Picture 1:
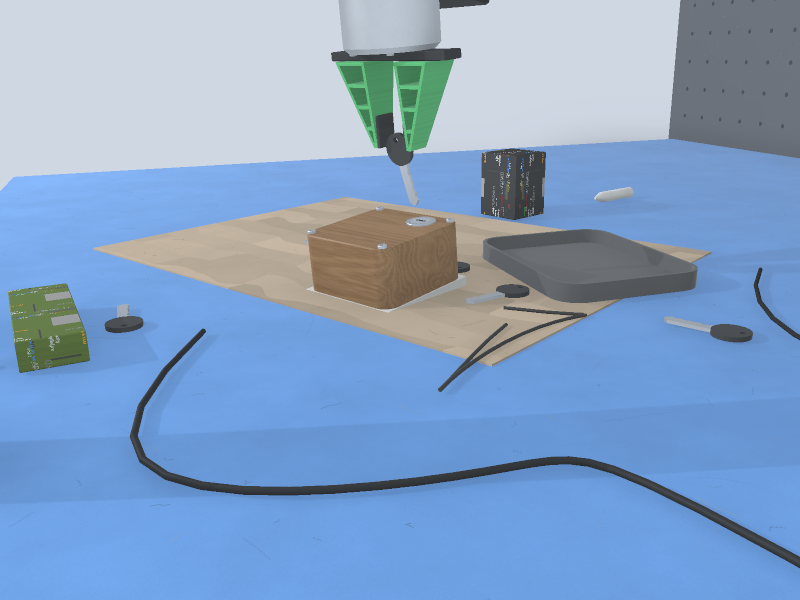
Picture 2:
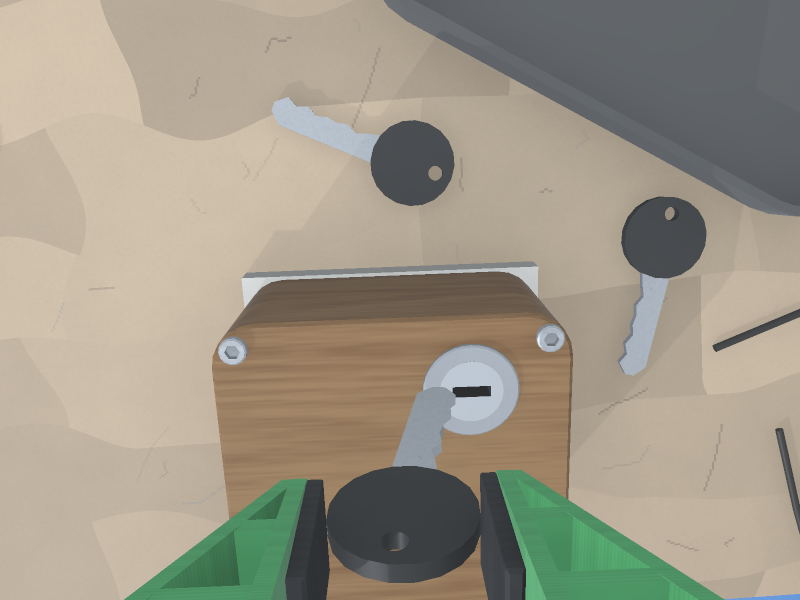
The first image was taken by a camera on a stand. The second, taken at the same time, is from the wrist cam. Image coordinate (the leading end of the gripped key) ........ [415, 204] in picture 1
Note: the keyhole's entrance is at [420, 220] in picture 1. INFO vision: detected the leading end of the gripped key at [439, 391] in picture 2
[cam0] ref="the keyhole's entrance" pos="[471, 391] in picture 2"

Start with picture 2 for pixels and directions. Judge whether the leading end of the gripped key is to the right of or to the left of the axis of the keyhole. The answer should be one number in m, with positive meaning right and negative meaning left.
-0.0067
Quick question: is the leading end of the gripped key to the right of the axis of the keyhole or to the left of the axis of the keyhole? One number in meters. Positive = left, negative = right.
0.0067
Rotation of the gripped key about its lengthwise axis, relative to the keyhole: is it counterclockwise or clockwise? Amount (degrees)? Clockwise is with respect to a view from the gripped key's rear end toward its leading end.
0.0°
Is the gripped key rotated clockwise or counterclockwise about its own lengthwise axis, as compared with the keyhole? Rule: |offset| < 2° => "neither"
neither
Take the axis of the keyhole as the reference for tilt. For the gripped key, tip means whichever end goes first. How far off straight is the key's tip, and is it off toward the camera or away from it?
2.3°, toward the camera
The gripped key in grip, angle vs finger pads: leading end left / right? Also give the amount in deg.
right, 11.9°
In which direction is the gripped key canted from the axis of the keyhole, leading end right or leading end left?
right
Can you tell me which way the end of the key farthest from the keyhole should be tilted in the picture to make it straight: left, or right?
Right
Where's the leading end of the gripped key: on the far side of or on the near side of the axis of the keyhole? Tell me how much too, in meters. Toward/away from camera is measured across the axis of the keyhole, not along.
near side, 0.0059 m
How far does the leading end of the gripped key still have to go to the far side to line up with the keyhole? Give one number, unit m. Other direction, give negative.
0.0059
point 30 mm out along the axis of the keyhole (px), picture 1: [418, 178]
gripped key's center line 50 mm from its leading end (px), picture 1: [395, 136]
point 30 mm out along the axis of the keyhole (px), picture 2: [492, 458]
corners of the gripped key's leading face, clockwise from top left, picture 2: [433, 386], [445, 387], [445, 396], [433, 395]
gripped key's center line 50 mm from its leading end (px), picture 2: [391, 563]
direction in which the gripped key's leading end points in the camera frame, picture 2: [0.19, -0.35, 0.92]
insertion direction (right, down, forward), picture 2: [-0.02, -0.26, 0.97]
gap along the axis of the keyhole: 0.0094 m
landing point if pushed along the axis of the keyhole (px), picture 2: [436, 374]
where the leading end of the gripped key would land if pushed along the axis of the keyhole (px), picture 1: [416, 217]
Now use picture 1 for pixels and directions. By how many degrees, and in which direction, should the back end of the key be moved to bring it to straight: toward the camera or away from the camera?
4.5°, toward the camera
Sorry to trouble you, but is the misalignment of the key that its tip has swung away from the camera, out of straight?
No
